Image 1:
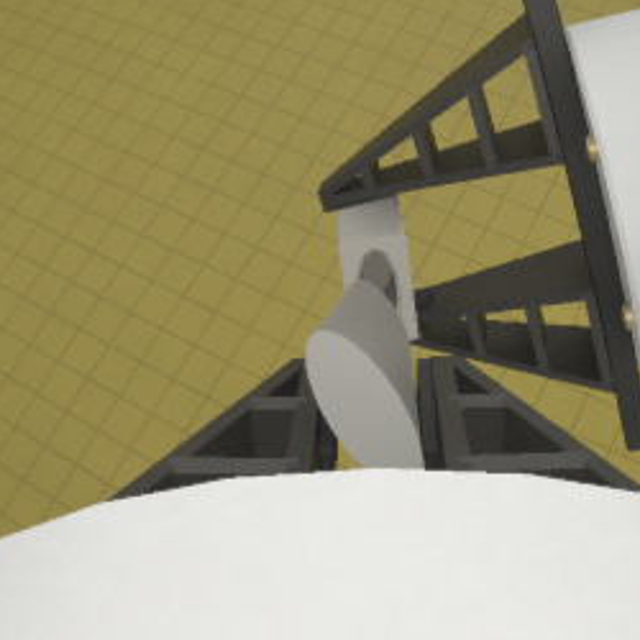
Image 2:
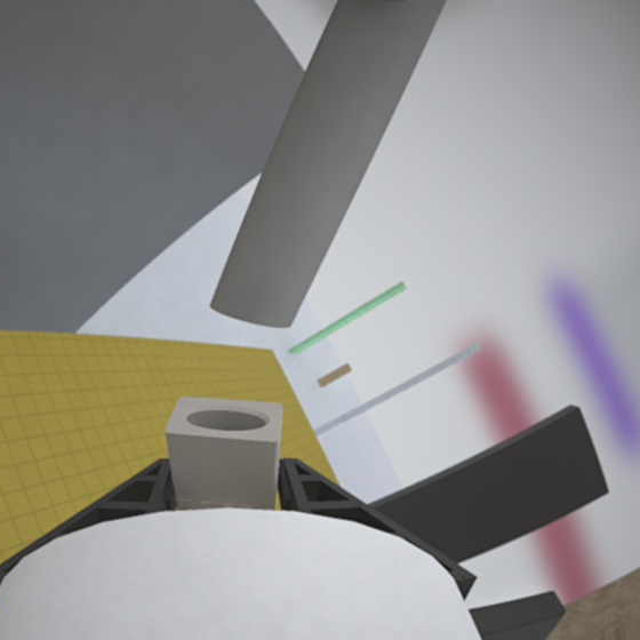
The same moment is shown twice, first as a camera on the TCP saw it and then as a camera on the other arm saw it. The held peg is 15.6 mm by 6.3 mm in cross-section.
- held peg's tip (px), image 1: [380, 320]
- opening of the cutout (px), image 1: [379, 292]
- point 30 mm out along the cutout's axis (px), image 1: [389, 372]
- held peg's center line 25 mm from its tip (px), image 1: [377, 338]
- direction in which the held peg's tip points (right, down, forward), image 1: [0.02, -0.05, 1.00]
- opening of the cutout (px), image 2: [225, 417]
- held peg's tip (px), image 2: [252, 315]
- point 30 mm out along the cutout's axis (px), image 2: [219, 269]
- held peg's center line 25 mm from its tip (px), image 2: [312, 179]
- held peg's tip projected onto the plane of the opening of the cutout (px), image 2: [251, 418]
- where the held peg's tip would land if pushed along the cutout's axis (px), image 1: [373, 266]
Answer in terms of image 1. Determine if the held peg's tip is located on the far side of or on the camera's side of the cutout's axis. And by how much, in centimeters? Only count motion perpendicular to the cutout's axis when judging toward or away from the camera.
0.52 cm to the camera's side
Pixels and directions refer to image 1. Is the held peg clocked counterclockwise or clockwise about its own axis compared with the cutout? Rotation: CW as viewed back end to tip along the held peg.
counterclockwise
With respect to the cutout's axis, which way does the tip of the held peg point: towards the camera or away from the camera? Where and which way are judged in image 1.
away
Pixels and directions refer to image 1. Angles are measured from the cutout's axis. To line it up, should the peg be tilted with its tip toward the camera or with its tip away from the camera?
Tilt it 22° with its tip toward the camera.
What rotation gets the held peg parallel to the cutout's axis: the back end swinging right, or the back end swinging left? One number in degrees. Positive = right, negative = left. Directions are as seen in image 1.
2
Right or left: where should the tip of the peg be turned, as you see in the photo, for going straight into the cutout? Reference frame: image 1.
left
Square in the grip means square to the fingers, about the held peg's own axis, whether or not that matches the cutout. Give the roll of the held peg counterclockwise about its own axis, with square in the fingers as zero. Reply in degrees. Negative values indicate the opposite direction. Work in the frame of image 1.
31
